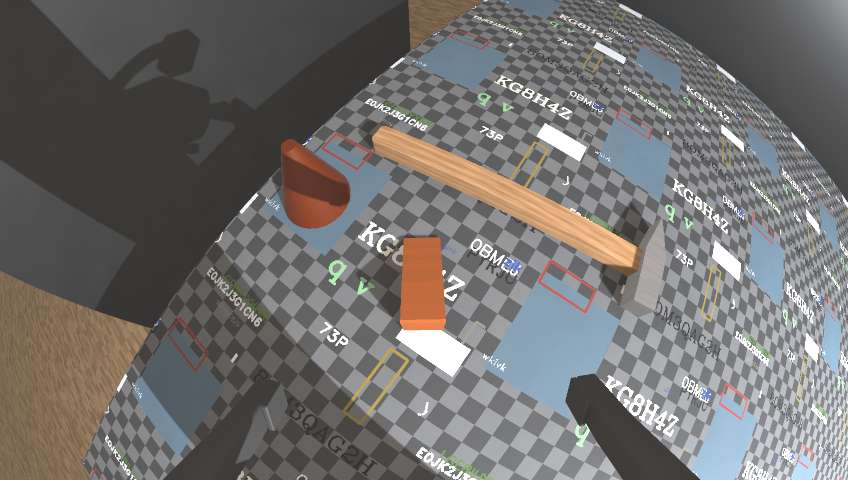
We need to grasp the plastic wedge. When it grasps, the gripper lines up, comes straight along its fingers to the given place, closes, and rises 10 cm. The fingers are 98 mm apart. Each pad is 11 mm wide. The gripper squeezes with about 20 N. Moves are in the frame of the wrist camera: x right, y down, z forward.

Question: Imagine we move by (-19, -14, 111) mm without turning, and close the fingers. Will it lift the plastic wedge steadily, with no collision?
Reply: Yes.

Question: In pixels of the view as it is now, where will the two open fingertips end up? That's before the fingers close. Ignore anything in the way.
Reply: (322, 299) and (471, 298)

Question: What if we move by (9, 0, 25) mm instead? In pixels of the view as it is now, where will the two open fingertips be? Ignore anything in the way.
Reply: (327, 370) and (563, 363)

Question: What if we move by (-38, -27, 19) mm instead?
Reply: (217, 303) and (456, 309)
